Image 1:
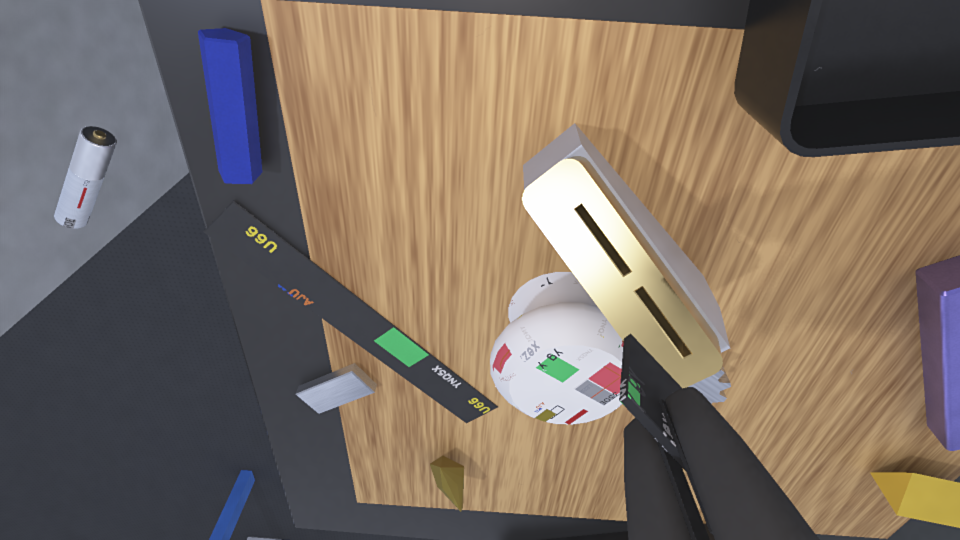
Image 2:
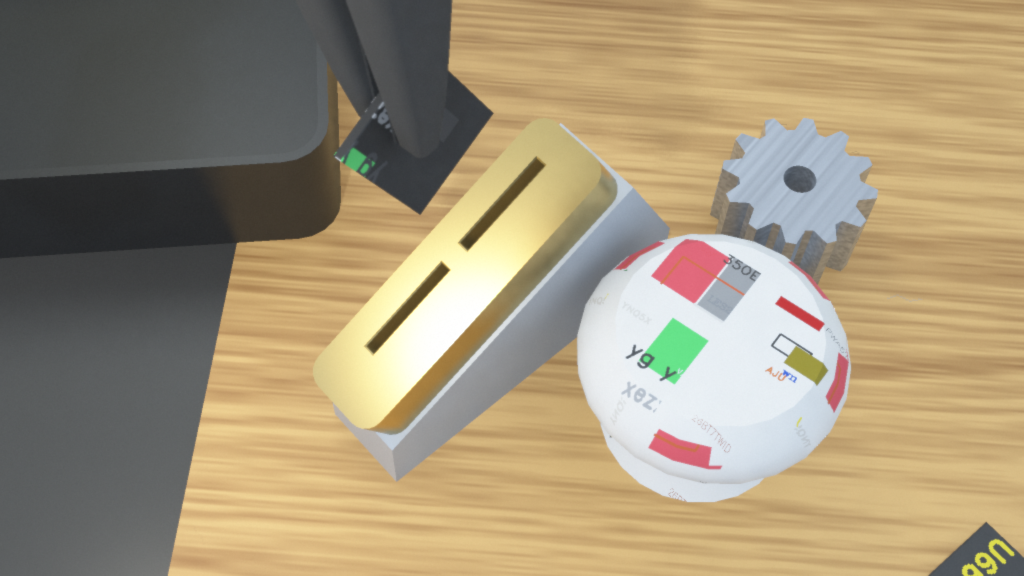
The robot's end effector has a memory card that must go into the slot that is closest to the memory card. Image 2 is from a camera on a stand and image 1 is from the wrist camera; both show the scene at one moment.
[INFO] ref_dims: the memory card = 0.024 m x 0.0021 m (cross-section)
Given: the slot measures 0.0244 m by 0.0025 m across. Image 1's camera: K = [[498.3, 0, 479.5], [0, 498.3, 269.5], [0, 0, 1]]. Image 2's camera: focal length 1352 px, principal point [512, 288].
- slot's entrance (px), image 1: [663, 322]
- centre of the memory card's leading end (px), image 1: [662, 372]
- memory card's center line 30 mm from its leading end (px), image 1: [669, 441]
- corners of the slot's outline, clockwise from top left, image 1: [634, 291], [642, 287], [691, 354], [683, 358]
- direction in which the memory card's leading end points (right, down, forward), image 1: [0.30, -0.23, 0.93]
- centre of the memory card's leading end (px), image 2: [453, 161]
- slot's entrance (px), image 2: [501, 204]
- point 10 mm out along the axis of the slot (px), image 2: [485, 192]
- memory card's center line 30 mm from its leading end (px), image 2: [383, 105]
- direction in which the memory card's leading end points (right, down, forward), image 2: [0.36, 0.24, 0.90]
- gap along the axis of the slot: 30.6 mm
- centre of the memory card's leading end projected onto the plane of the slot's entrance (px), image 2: [505, 201]
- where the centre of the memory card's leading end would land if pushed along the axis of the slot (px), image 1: [664, 325]
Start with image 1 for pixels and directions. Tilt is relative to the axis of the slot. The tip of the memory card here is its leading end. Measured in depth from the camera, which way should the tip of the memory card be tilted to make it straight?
Toward the camera
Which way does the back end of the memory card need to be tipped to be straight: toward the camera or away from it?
The back end needs to be tipped away from the camera.
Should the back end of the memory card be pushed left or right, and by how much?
Left, 3°
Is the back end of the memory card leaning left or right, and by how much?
Right, 3°
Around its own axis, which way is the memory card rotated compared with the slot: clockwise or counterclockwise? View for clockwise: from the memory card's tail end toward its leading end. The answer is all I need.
counterclockwise
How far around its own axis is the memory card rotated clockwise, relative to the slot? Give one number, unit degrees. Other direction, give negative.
-7
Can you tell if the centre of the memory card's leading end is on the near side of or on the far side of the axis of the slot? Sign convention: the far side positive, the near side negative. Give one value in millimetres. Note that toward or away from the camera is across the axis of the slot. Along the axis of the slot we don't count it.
0.8
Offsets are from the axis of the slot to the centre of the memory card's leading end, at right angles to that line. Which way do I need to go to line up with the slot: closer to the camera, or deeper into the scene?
Closer to the camera.
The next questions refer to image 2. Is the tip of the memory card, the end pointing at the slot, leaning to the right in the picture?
Yes
